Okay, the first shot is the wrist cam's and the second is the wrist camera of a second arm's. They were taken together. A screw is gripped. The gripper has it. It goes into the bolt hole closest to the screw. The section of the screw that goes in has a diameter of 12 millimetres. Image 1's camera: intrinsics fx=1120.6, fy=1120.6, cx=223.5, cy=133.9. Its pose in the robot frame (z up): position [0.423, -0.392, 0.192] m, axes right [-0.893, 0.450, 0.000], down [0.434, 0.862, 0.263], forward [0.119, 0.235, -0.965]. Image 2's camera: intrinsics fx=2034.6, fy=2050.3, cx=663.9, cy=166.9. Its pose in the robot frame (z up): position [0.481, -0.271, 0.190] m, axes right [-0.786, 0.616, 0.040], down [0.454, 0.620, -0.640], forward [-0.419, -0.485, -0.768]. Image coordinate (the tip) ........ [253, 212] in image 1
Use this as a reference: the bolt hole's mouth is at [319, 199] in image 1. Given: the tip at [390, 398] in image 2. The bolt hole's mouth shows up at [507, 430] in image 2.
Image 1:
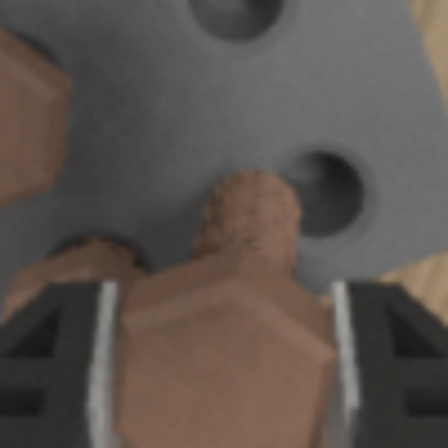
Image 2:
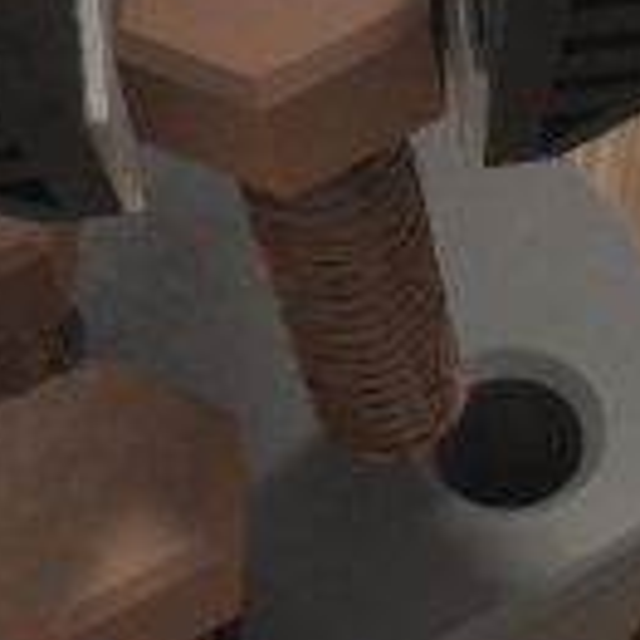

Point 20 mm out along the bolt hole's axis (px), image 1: [333, 255]
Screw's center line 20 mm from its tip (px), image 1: [242, 273]
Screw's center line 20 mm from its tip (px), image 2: [346, 241]
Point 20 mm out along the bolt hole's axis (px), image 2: [501, 278]
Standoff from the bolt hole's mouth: 6.3 mm
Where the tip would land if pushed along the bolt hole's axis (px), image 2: [395, 442]
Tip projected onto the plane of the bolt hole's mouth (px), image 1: [252, 196]
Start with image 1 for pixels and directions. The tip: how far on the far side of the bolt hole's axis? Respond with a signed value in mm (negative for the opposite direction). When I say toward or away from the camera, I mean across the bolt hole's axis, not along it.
-1.9
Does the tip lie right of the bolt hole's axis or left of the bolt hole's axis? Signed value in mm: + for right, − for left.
-8.6
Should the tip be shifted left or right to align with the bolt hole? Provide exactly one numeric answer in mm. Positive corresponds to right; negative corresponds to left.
+8.6
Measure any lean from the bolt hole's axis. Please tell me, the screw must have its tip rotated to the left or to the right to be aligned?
To the left.
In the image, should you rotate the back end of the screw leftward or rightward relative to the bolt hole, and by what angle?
Rightward, 5°
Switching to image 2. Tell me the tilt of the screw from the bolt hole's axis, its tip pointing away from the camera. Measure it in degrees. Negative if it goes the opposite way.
+1
